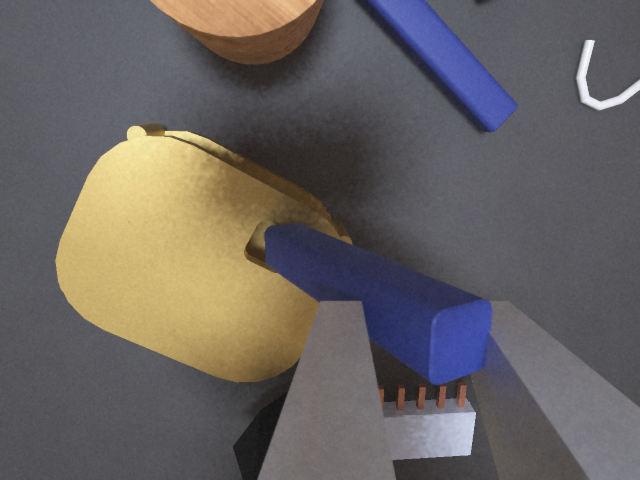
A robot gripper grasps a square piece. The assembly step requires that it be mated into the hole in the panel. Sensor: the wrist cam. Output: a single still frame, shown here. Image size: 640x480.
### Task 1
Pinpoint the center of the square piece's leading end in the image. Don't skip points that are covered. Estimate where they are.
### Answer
(284, 244)
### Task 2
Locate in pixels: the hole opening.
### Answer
(271, 247)
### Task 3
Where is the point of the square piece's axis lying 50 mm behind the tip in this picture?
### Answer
(401, 309)
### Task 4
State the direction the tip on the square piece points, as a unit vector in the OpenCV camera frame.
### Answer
[-0.46, -0.21, 0.86]
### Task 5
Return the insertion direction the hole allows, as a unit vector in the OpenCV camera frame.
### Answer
[-0.09, -0.29, 0.95]
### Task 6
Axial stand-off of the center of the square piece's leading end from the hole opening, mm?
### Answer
5 mm
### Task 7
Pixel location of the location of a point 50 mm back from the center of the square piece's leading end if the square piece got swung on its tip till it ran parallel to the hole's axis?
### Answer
(288, 340)
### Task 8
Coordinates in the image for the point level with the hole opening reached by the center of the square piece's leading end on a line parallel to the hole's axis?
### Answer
(284, 239)
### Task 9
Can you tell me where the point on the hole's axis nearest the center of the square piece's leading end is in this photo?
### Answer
(271, 252)
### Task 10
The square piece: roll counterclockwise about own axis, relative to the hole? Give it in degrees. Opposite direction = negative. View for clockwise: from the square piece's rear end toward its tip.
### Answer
30
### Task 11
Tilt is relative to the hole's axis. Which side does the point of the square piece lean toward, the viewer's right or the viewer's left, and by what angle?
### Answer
The viewer's left, 22°
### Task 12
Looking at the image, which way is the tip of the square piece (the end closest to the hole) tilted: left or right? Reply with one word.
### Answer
left
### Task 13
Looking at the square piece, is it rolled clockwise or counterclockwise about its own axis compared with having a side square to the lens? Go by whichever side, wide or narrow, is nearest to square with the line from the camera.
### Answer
counterclockwise
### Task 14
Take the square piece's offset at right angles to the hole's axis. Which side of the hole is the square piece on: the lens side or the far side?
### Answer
the lens side
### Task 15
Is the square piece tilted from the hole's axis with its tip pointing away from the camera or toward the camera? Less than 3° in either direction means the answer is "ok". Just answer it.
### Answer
away
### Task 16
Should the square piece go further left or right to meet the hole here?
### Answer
left
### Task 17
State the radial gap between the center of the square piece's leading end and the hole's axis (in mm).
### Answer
4 mm
